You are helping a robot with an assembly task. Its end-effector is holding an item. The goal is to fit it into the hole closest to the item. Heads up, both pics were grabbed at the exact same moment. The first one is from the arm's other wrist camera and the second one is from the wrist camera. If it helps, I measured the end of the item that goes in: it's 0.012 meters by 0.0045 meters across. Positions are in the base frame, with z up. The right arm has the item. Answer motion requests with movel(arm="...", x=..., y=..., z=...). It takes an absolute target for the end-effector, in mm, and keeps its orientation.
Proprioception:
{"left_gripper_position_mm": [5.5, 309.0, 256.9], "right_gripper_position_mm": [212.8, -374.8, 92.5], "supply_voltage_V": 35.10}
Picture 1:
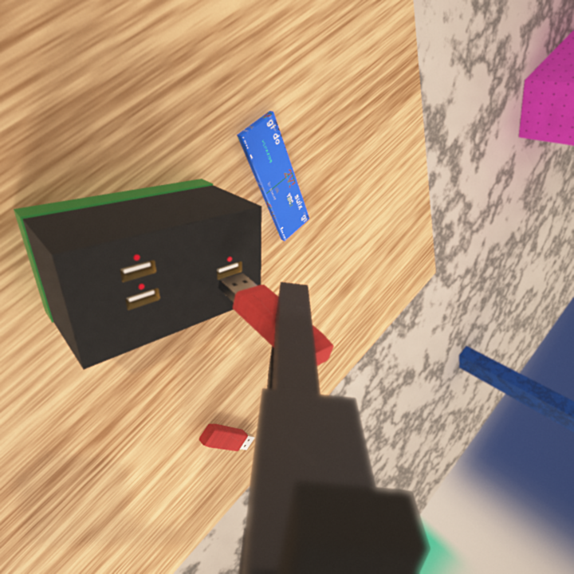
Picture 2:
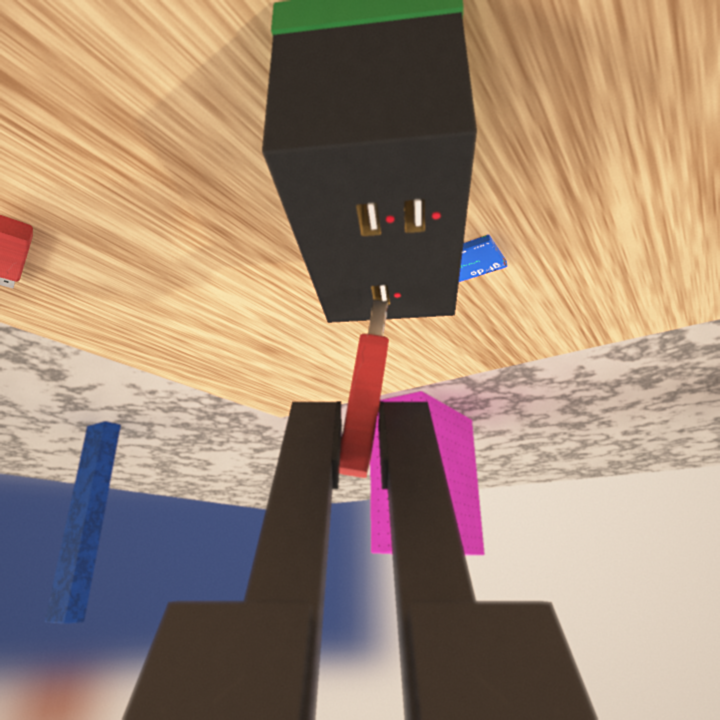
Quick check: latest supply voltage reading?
35.10 V
